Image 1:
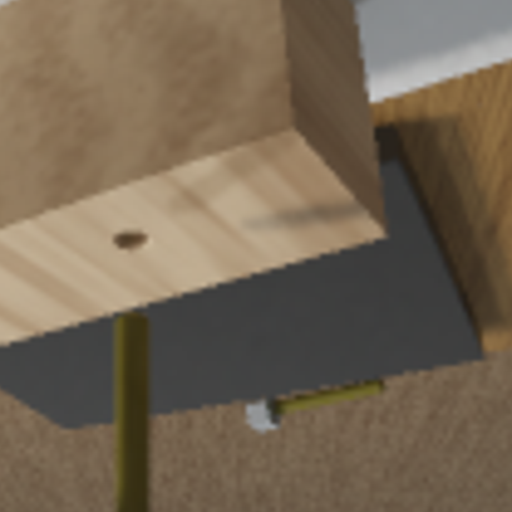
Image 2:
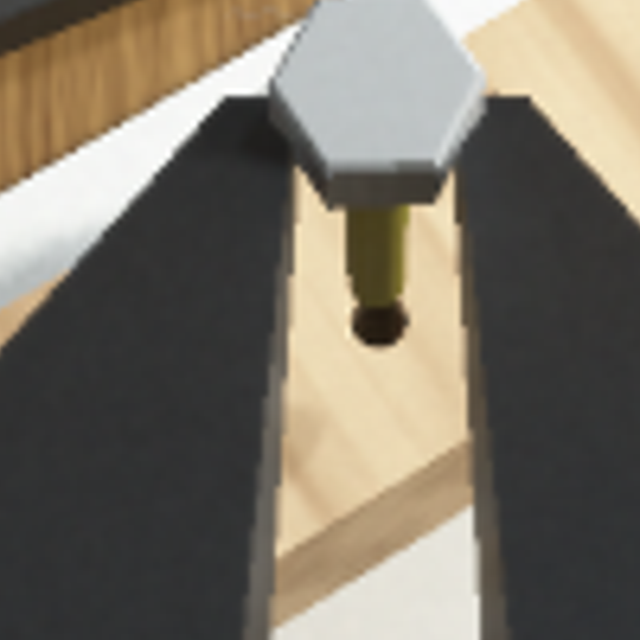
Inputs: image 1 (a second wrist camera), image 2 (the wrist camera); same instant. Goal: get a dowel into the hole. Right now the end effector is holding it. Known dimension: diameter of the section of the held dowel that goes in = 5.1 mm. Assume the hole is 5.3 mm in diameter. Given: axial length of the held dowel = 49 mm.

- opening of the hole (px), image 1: [132, 240]
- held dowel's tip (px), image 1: [132, 318]
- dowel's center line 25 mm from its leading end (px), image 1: [132, 476]
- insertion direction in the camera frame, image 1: [0.00, -0.91, 0.41]
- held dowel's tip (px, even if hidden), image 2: [376, 281]
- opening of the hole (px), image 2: [376, 321]
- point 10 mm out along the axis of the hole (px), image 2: [376, 292]
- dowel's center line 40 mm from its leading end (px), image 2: [376, 127]
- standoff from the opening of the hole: 13.5 mm
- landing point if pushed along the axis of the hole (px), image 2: [376, 320]
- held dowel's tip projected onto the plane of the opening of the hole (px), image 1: [132, 240]
